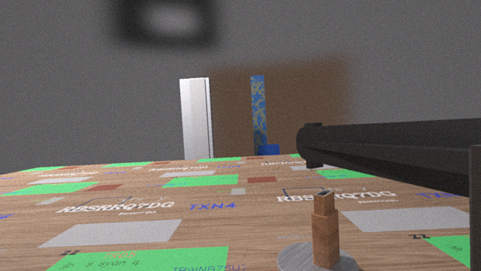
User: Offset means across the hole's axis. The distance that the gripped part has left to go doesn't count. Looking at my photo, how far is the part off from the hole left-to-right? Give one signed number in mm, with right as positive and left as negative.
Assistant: -5.2 mm
